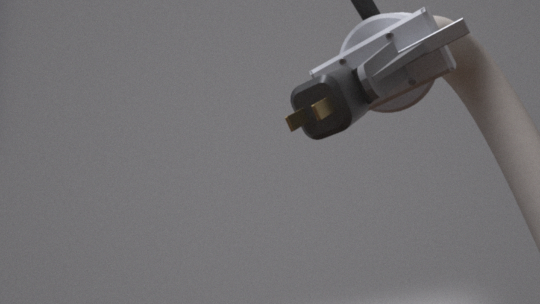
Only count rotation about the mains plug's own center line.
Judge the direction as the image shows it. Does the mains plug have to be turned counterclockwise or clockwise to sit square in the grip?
counterclockwise

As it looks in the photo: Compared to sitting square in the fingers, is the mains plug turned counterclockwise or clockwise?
clockwise

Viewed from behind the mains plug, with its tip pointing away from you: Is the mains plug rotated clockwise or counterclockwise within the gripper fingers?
counterclockwise

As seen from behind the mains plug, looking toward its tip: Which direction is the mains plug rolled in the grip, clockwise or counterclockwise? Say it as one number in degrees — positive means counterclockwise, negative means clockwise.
3
